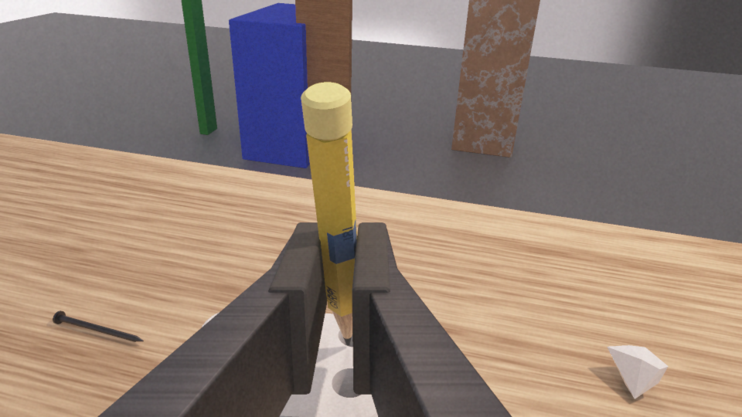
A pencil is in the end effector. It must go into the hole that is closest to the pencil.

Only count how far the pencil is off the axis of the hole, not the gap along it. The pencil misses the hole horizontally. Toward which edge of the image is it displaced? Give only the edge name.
left
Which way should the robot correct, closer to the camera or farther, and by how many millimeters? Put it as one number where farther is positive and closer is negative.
+6 mm
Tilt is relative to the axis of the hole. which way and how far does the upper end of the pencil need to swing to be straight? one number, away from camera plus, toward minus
+12.1°
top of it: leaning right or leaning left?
left
